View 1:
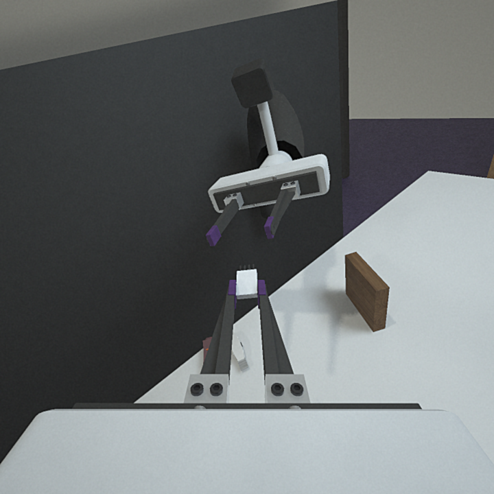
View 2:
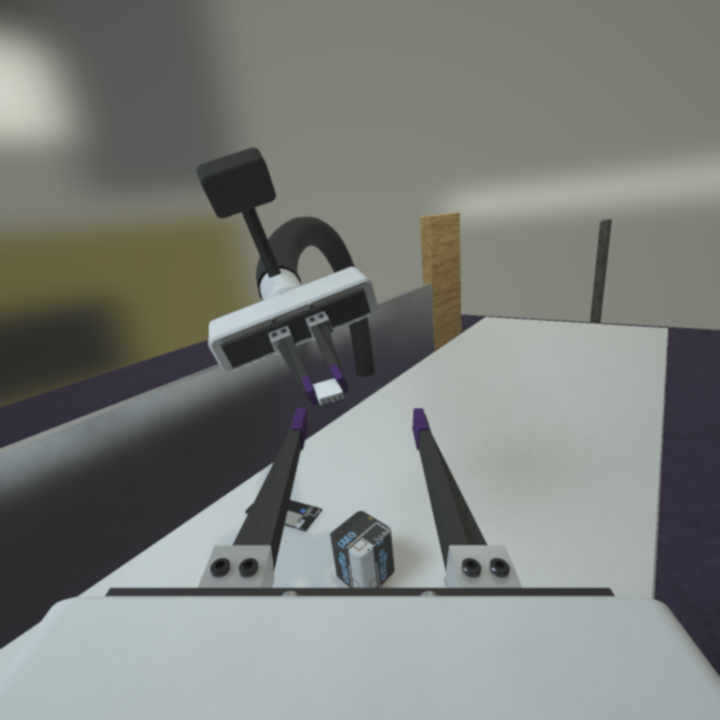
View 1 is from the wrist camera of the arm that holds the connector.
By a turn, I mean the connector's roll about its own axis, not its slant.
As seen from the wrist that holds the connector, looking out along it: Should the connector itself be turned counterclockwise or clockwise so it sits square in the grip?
Clockwise

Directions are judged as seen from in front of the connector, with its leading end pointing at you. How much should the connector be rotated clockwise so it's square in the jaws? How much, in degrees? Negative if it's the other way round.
-8

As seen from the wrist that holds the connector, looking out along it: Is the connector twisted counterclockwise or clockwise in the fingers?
Counterclockwise

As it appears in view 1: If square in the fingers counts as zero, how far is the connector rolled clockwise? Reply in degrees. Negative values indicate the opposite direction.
-8
